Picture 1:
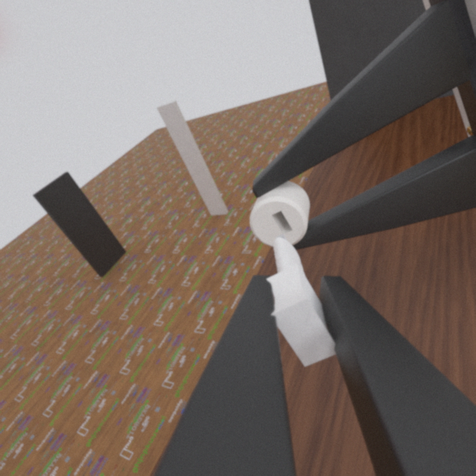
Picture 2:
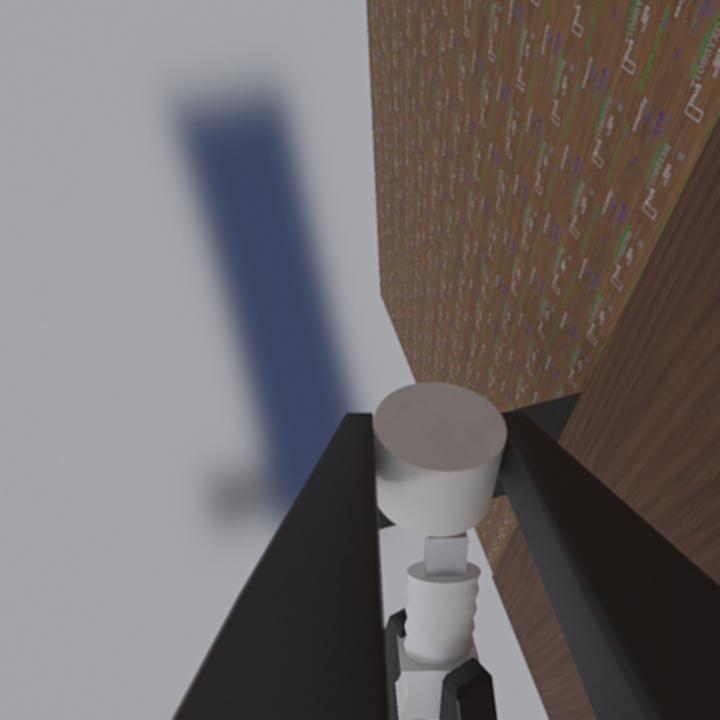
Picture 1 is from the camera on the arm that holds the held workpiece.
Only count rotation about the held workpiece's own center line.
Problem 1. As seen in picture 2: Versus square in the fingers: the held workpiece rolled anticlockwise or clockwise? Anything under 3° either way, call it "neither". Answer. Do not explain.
clockwise

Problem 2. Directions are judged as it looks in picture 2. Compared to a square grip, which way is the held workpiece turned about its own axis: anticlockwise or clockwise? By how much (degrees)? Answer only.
31° clockwise

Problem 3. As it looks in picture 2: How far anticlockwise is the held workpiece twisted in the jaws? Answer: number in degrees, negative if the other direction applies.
-31
